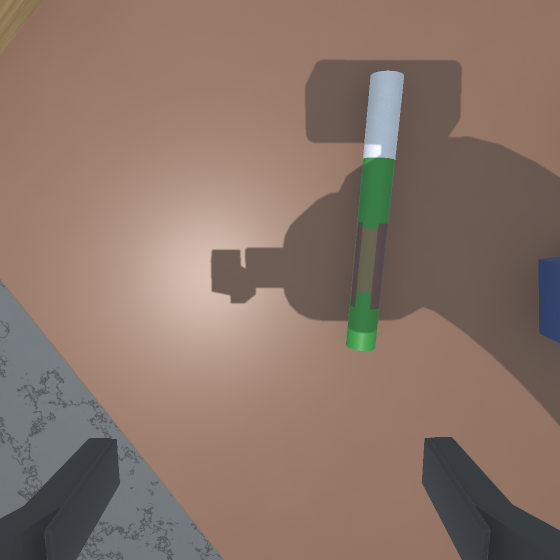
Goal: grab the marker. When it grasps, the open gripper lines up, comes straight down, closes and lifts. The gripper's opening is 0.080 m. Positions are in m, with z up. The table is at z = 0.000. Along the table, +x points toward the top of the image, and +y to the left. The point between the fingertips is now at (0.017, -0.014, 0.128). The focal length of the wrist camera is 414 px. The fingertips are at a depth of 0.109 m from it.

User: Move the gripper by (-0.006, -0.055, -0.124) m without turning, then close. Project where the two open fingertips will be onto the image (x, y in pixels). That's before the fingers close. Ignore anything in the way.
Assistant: (301, 337) and (443, 337)

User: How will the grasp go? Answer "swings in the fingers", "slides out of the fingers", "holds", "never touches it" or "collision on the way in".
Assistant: holds
